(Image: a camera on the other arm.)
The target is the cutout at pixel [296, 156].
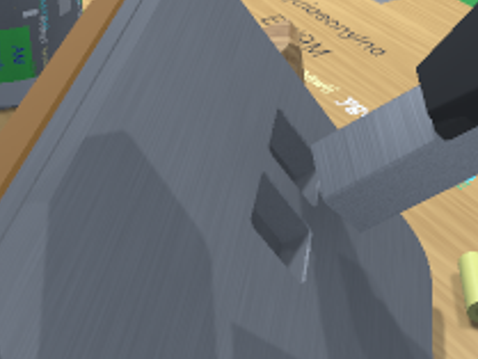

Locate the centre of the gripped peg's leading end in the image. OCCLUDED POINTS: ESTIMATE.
[336, 188]

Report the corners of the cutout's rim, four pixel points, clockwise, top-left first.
[279, 107], [322, 163], [314, 207], [268, 150]

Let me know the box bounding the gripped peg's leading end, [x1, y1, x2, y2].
[310, 143, 362, 234]

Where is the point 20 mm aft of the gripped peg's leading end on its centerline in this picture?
[421, 143]

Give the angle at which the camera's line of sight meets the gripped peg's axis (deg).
71 degrees

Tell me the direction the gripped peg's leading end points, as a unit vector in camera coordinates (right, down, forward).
[-0.80, 0.45, 0.40]

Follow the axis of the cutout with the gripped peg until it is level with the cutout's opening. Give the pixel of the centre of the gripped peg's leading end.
[313, 199]

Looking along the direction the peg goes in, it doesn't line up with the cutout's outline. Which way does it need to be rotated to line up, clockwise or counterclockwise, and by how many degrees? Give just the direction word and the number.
clockwise 21

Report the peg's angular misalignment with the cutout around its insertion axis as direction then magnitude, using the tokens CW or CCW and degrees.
CCW 21

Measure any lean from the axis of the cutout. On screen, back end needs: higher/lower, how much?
Lower, 2°

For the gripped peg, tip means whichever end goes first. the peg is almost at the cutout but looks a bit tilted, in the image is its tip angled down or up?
its tip is angled down.

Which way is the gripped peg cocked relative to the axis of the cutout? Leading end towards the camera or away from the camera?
towards

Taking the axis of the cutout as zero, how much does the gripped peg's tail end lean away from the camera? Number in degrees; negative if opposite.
3

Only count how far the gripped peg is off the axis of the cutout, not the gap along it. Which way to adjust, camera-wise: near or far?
Far.

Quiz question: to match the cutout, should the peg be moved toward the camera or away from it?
Away from it
